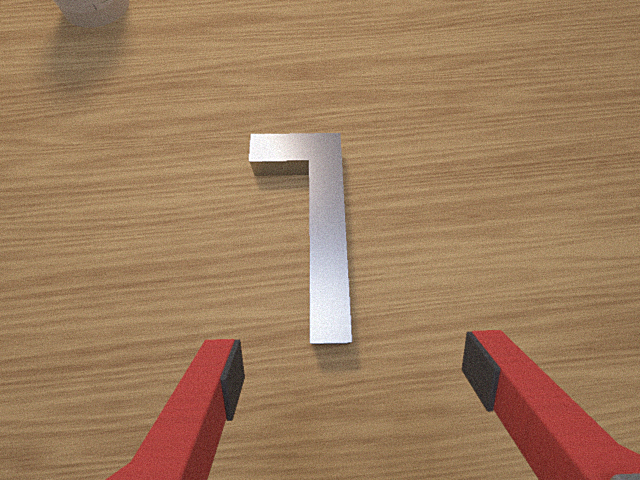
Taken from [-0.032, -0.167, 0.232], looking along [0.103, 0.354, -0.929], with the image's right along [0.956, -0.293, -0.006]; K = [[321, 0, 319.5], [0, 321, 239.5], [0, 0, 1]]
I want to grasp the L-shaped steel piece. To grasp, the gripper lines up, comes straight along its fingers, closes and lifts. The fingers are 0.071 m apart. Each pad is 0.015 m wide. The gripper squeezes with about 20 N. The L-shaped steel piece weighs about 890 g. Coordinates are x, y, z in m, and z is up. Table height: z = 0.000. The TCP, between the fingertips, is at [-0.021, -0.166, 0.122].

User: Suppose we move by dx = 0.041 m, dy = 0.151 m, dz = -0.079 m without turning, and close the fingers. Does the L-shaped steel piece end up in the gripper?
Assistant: No

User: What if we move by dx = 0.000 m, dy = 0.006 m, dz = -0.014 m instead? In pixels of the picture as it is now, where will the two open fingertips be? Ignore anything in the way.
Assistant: [248, 342] and [441, 335]

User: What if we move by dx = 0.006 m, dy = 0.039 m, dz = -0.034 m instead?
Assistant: [254, 270] and [407, 265]

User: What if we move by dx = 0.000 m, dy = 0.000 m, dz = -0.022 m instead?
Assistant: [255, 359] and [440, 353]

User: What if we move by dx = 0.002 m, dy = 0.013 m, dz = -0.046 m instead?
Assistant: [264, 331] and [415, 326]

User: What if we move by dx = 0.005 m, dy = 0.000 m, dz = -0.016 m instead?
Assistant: [265, 355] and [456, 348]

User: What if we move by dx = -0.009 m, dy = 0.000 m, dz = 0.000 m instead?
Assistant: [216, 365] and [438, 357]

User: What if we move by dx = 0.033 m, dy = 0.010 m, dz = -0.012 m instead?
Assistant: [331, 305] and [518, 299]

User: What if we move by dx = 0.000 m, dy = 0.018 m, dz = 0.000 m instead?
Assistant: [231, 303] and [439, 296]
